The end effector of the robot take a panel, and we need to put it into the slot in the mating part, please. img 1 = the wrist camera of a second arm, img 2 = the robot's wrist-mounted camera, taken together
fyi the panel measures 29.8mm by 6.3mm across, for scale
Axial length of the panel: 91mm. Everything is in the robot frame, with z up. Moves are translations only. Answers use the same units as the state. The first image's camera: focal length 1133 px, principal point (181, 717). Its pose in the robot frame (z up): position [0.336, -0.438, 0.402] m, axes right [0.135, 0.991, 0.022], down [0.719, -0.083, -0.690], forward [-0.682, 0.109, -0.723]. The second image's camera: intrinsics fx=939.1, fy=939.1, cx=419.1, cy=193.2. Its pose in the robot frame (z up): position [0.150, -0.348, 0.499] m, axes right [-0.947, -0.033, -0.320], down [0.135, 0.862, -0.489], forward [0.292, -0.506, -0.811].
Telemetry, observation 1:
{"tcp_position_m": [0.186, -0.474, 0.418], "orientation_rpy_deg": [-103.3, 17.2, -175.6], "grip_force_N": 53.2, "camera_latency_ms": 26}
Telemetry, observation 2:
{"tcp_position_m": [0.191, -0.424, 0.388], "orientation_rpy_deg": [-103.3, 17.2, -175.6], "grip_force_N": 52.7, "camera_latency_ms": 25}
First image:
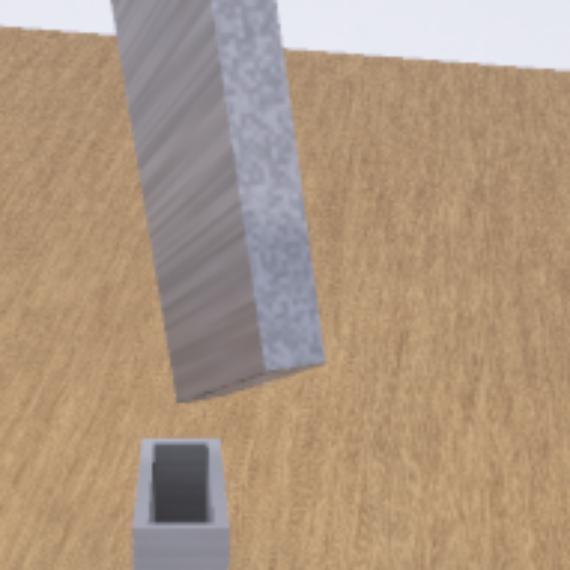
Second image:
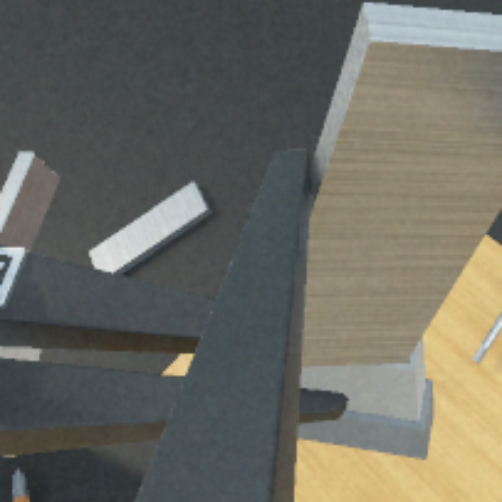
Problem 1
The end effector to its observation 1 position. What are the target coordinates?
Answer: [0.186, -0.474, 0.418]
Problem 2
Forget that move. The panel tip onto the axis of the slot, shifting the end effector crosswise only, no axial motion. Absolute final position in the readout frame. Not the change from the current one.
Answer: [0.191, -0.431, 0.388]
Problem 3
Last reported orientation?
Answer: [-103.3, 17.2, -175.6]
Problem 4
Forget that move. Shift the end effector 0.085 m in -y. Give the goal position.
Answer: [0.191, -0.509, 0.388]
